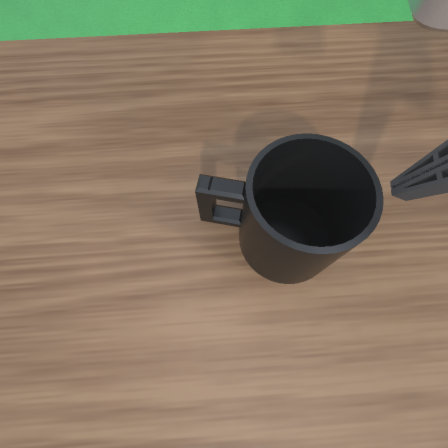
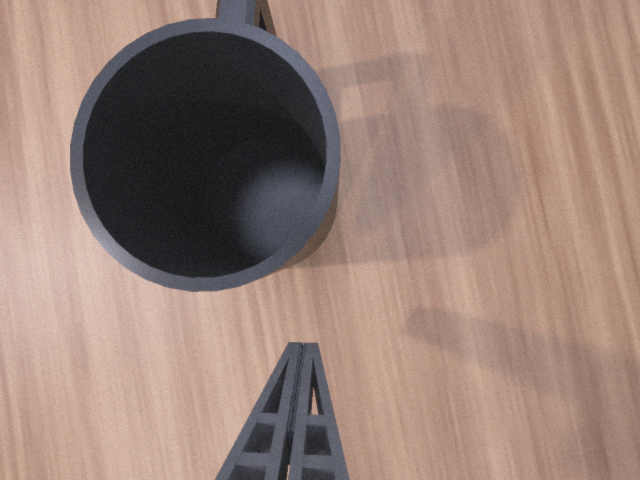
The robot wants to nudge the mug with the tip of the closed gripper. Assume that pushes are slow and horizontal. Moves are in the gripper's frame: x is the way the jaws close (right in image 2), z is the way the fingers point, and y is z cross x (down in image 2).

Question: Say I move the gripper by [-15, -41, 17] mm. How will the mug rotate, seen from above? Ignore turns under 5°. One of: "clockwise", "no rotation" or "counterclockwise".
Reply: no rotation

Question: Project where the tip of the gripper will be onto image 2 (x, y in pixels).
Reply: [264, 228]

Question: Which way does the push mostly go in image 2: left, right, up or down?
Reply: up
